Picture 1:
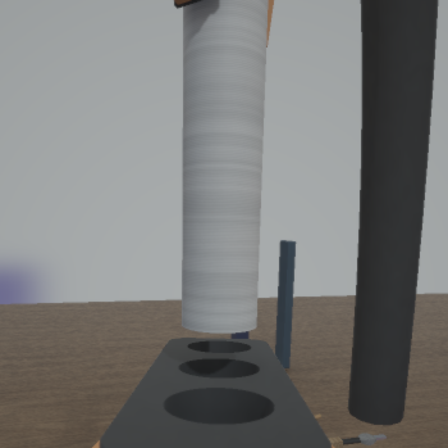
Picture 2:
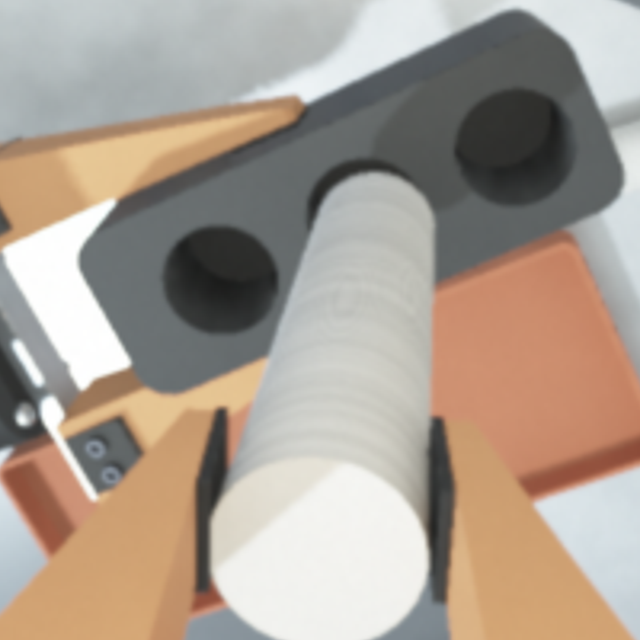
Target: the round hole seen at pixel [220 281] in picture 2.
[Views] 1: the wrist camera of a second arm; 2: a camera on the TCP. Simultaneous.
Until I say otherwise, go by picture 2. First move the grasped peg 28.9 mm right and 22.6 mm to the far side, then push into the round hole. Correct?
No. That move goes the wrong way. Swing the grasped peg's back end 3.3° right and 2.3° to the near side, pivoting on its leading end. Move the grasped peg 28.9 mm left and 22.6 mm to the far side. Then slide it straight in.
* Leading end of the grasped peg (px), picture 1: [219, 324]
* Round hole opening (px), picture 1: [219, 403]
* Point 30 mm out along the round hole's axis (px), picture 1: [222, 270]
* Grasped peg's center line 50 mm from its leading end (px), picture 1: [222, 156]
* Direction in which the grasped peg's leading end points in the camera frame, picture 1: [-0.02, 0.99, 0.17]
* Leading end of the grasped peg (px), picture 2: [375, 229]
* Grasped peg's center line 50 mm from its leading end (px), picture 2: [355, 341]
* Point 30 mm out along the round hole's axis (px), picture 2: [197, 339]
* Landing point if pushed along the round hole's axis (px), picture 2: [375, 210]
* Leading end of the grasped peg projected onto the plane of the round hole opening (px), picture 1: [218, 365]
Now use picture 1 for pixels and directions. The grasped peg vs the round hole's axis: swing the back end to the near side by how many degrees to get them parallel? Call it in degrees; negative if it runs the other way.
-4.0
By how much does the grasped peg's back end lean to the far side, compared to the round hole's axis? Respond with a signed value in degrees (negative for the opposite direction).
-4.0
